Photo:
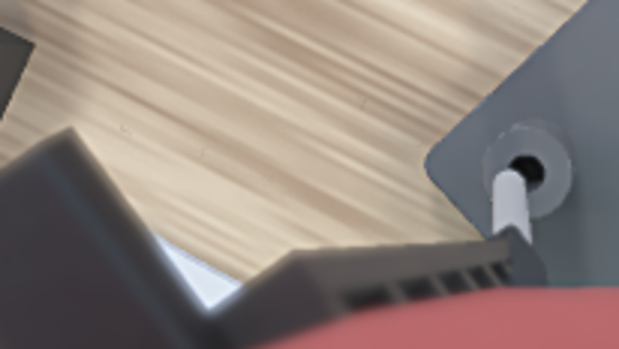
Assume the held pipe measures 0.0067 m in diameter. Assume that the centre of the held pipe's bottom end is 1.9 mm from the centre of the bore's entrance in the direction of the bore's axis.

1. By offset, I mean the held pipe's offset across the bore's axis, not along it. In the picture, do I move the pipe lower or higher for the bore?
Move it higher in the picture.

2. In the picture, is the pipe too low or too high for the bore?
It's too low in the picture.

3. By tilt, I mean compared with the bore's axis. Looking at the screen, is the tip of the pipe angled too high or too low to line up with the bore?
Too high

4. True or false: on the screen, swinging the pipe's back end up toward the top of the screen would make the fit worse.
False
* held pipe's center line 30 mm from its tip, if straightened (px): [495, 203]
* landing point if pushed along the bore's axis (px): [509, 185]

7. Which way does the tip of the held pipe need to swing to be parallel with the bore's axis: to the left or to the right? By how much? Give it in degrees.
right, 6°

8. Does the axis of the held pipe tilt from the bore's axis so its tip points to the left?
yes
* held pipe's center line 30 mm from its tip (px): [511, 217]
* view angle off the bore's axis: 7°
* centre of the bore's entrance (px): [526, 173]
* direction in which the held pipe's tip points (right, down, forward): [-0.01, -0.06, 1.00]
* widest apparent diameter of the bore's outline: 39 px
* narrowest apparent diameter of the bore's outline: 38 px
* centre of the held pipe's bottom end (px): [509, 186]

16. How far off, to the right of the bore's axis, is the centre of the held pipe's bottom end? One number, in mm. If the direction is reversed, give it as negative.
-3.4

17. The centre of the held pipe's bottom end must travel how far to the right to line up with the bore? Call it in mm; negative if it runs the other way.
3.4
